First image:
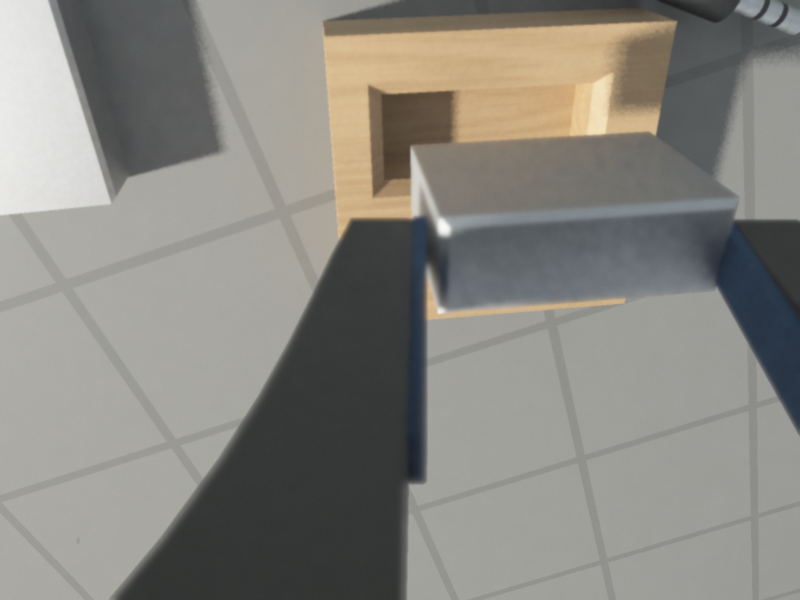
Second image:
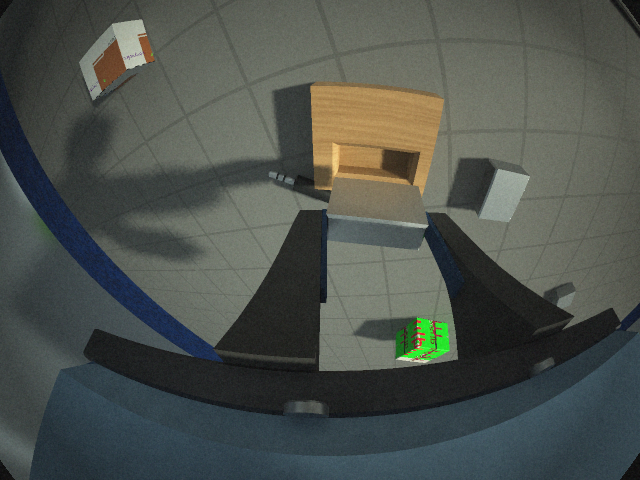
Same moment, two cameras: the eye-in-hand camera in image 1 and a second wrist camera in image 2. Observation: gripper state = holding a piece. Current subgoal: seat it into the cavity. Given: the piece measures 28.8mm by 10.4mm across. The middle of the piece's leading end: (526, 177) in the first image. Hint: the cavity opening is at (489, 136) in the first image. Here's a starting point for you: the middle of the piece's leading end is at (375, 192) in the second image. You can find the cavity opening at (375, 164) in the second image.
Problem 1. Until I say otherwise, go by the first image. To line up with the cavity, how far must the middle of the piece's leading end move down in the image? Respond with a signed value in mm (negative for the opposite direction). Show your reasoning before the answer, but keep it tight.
Leading end at (526, 177), cavity at (489, 136)
Gap along the axis ≈ 19.2 mm
Pushed straight in, it lands at (490, 129)
Its miss has a component of 7.8 px up in the image
Scale that way ≈ 6.66 px/mm
Offset = 7.8 / 6.66 = 1.2 mm
Answer: 1.2
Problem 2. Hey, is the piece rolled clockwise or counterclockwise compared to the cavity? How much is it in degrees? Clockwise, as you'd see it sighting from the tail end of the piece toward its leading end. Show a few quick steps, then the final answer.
Across its leading end, its midline runs from (416, 184) to (633, 170)
Matched to the cavity, that would run from (416, 184) to (633, 170)
So it's rolled about 0°
Answer: 0°
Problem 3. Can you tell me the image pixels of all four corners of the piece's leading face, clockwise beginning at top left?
(416, 149), (639, 136), (627, 203), (417, 217)
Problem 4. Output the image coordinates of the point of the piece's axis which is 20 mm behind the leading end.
(583, 253)
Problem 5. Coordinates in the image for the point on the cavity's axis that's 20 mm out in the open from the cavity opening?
(527, 188)
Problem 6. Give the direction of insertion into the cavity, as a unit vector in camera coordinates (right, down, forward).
[-0.12, -0.52, 0.84]
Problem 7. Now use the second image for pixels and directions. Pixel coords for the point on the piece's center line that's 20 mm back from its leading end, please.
(375, 231)
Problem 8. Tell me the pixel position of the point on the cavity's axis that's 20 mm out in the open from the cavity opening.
(375, 190)
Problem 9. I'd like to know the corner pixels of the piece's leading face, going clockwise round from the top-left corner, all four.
(337, 177), (415, 186), (410, 206), (336, 198)
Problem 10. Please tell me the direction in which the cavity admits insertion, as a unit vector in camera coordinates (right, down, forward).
[0.18, -0.70, 0.69]
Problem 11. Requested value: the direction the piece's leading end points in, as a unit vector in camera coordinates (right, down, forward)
[0.18, -0.70, 0.69]
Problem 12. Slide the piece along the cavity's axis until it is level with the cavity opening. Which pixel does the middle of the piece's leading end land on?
(374, 167)
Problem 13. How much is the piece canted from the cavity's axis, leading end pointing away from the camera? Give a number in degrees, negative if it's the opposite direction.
0
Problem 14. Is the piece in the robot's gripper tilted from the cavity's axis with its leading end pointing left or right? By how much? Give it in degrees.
0°
